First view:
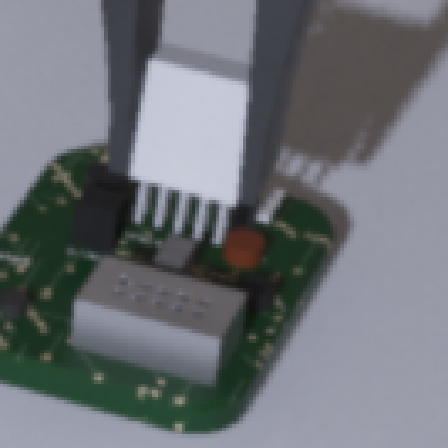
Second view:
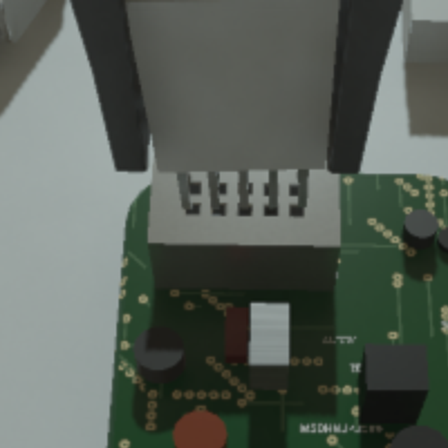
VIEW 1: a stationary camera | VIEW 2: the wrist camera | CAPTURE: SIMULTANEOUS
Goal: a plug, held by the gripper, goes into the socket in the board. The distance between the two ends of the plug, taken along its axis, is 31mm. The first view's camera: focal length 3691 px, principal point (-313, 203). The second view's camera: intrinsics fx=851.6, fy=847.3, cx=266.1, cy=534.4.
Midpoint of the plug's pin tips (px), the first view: (180, 227)
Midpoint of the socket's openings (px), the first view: (161, 296)
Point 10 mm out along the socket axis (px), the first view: (167, 247)
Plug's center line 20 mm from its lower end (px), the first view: (199, 122)
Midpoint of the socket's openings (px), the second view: (245, 199)
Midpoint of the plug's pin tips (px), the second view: (244, 192)
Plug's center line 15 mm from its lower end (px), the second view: (239, 98)
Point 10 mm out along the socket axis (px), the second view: (244, 141)
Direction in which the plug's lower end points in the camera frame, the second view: [0.01, 0.27, 0.96]
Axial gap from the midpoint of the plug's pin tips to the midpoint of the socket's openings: 1.0 cm
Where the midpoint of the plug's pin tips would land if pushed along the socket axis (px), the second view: (245, 244)
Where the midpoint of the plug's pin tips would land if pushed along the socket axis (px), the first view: (174, 274)

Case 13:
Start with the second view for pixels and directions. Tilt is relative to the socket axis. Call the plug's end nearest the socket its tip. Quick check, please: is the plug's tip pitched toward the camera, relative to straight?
No

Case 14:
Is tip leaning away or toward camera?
away

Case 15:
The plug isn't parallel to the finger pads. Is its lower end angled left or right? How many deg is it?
2° right

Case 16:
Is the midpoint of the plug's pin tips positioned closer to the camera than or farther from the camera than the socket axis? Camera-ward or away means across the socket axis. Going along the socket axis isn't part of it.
Closer

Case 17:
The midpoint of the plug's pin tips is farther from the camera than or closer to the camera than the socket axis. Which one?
Closer

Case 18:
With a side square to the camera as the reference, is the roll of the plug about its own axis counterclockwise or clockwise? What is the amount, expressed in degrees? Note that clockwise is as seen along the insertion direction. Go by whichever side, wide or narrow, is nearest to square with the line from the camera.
2° clockwise
